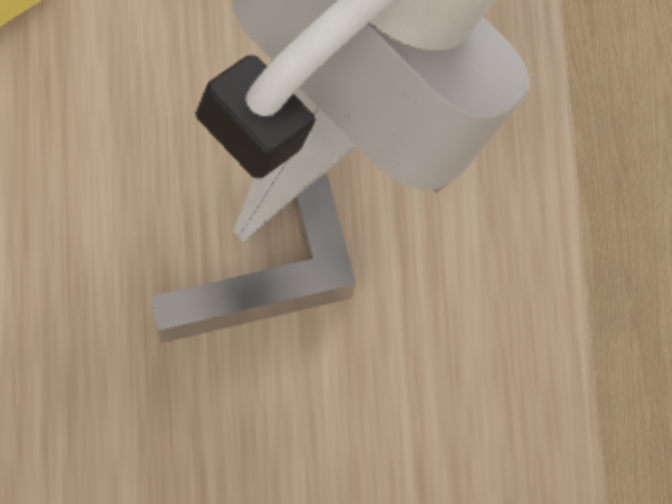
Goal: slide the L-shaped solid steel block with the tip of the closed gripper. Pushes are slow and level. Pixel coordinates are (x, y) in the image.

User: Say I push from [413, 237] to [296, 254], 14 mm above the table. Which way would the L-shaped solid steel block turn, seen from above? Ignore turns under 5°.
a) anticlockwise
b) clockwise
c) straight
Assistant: c
